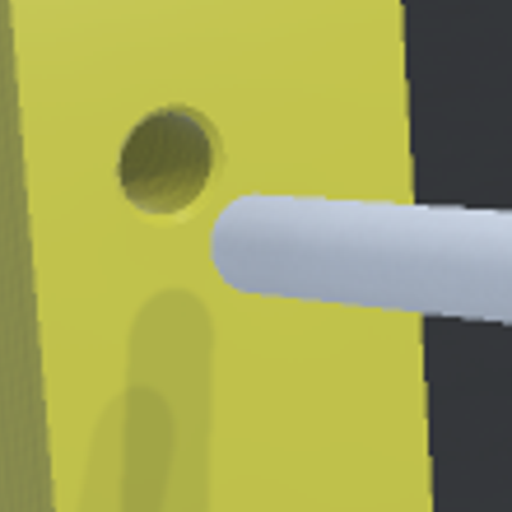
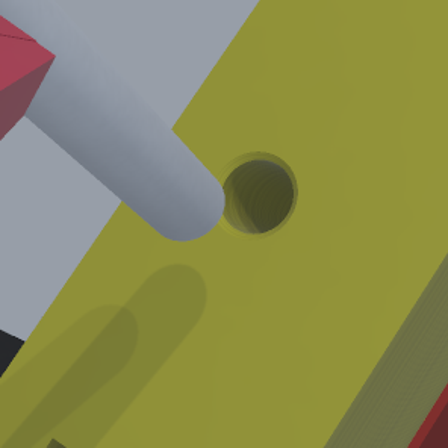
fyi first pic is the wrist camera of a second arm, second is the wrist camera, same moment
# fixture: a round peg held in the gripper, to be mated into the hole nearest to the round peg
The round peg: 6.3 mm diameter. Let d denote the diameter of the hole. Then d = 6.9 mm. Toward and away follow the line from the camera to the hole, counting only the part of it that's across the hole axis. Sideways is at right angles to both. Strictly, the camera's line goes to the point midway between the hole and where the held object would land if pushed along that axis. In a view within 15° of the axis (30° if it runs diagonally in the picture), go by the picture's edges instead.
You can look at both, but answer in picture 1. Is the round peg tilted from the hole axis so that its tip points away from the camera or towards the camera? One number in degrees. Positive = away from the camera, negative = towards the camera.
+6

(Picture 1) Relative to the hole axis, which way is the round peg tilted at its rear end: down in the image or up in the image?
up

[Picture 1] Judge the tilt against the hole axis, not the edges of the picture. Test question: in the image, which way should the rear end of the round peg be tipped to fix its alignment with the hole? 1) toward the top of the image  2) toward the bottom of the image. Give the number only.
2

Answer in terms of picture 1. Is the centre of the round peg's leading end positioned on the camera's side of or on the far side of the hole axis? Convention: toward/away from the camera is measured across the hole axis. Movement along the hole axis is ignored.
far side

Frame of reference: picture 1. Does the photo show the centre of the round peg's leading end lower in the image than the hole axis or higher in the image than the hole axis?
lower

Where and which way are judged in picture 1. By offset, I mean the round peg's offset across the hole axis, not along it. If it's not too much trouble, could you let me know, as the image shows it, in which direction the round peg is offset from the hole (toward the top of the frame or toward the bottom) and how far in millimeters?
Toward the bottom of the frame, 2.4 mm
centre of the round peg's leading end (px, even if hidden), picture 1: (249, 243)
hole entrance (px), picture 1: (170, 166)
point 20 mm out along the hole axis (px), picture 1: (324, 234)
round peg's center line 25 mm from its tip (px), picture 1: (453, 262)
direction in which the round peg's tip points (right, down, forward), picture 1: [-0.50, 0.00, 0.87]
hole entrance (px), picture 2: (254, 195)
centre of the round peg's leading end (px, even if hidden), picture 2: (189, 207)
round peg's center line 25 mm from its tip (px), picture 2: (83, 103)
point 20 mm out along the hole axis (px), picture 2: (159, 159)
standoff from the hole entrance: 10.3 mm
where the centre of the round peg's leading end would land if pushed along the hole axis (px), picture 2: (236, 222)
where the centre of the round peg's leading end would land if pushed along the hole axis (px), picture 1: (173, 207)
